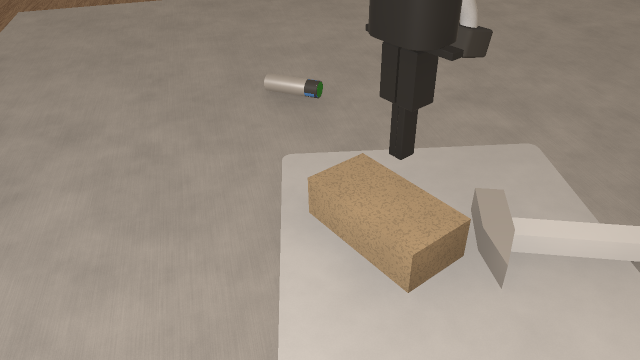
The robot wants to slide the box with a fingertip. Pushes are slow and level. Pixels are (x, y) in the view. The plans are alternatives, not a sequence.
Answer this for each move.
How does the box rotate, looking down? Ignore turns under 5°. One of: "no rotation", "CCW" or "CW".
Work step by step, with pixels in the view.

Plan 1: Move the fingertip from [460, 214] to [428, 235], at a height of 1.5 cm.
Center of mass: [382, 215]
Looking along the push, its line passes 3.6 cm left of the center of mass.
Pushing on the left turns it clockwise.
Answer: CW

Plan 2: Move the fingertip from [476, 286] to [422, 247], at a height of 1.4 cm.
Center of mass: [382, 215]
The line of the push goes through the center of mass.
That leaves almost no lever to turn it.
Answer: no rotation

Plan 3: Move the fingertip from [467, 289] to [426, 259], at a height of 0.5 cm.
Center of mass: [382, 215]
Looking along the push, its line passes 0.1 cm right of the center of mass.
That leaves almost no lever to turn it.
Answer: no rotation

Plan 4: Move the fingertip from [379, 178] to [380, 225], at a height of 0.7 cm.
Center of mass: [382, 215]
Looking along the push, its line passes 0.1 cm right of the center of mass.
The fingertip meets that side 48° from head-on, so it slides along it, and the force ends up right of the center of mass.
That turns it counterclockwise.
Answer: CCW

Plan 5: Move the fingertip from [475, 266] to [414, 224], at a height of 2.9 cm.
Center of mass: [382, 215]
The line of the push goes through the center of mass.
That leaves almost no lever to turn it.
Answer: no rotation

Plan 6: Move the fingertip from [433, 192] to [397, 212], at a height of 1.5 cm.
Center of mass: [382, 215]
Looking along the push, its line passes 0.1 cm left of the center of mass.
That leaves almost no lever to turn it.
Answer: no rotation

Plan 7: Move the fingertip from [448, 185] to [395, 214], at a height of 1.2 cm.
Center of mass: [382, 215]
The line of the push goes through the center of mass.
That leaves almost no lever to turn it.
Answer: no rotation
